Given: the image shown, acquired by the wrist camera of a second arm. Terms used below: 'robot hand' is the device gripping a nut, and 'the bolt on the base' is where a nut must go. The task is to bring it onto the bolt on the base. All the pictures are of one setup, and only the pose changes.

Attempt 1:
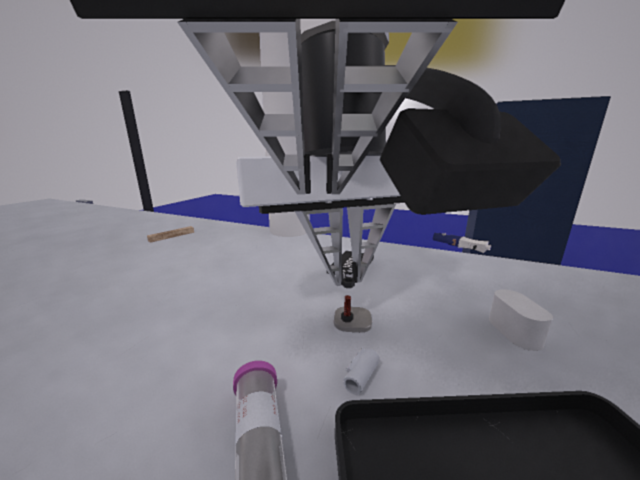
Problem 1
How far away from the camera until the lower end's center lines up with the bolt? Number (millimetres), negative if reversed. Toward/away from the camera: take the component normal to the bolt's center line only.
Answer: 0.0
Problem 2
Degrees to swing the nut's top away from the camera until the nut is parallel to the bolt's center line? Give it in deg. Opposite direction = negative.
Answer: 0
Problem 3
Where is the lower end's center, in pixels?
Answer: [348, 285]
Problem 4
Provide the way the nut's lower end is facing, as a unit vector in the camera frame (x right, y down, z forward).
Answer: [0.00, 0.95, 0.33]

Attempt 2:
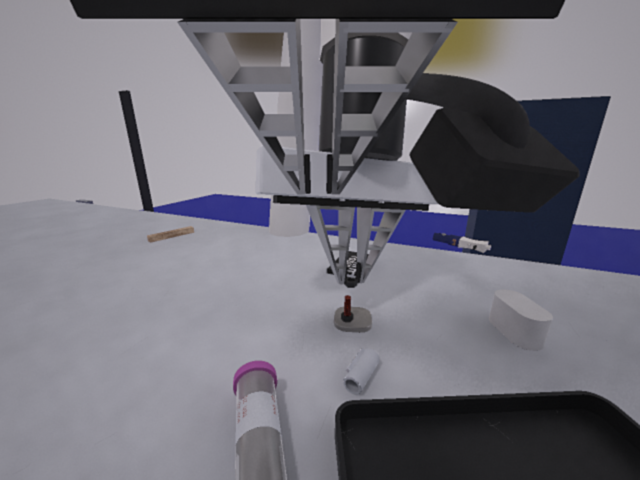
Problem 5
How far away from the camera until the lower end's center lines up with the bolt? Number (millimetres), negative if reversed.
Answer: -2.8
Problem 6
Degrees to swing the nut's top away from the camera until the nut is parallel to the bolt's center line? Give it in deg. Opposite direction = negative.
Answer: 0
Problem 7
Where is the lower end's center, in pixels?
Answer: [350, 285]
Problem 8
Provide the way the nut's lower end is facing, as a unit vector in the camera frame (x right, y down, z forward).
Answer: [0.00, 0.95, 0.33]

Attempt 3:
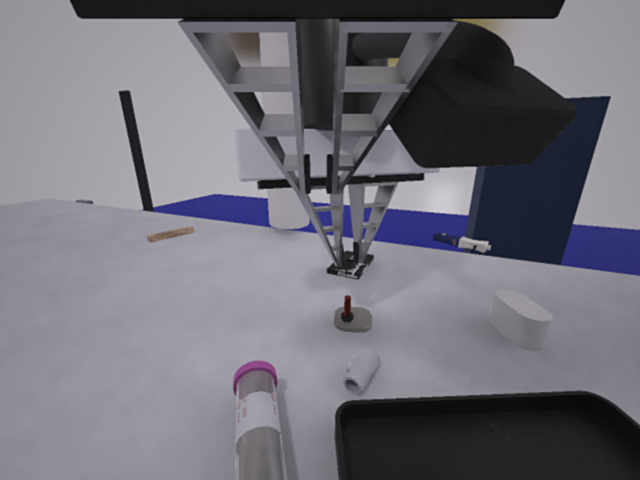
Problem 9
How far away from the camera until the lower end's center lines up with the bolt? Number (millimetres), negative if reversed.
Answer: 0.1
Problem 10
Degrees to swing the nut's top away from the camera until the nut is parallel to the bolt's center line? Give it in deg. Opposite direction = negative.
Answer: 0
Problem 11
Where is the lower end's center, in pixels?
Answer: [348, 266]
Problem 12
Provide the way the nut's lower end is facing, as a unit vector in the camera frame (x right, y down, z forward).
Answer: [-0.02, 0.94, 0.33]

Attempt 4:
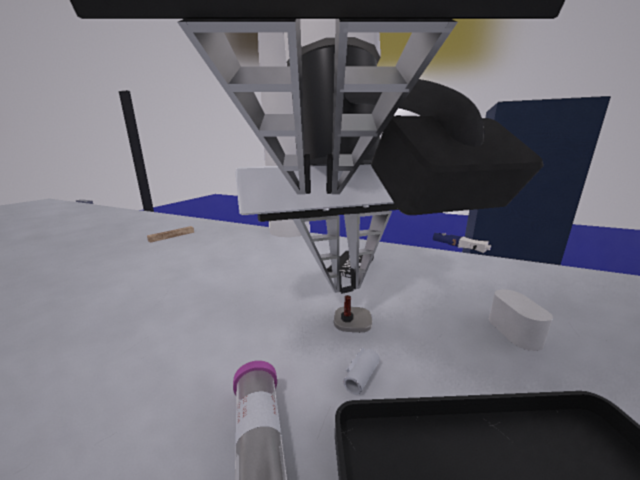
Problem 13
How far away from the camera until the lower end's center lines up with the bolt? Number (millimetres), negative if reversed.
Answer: 1.1
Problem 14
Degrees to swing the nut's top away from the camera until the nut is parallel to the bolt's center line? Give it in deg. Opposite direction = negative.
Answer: -28
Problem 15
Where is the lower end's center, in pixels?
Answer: [347, 292]
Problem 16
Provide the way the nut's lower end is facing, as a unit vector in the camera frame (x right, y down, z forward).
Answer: [0.22, 0.96, -0.17]

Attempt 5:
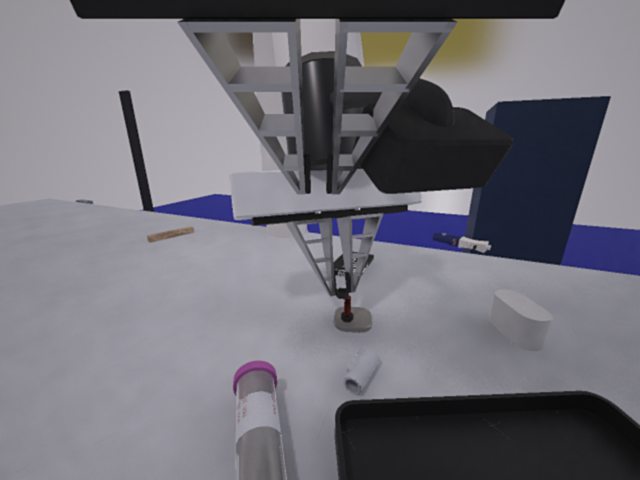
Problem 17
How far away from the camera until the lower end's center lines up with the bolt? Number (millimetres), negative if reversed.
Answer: 2.3
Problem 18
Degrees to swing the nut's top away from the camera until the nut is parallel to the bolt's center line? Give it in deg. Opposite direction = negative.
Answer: 3
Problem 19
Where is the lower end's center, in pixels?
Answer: [342, 296]
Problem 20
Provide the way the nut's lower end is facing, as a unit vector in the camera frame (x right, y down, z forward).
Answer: [-0.01, 0.92, 0.38]
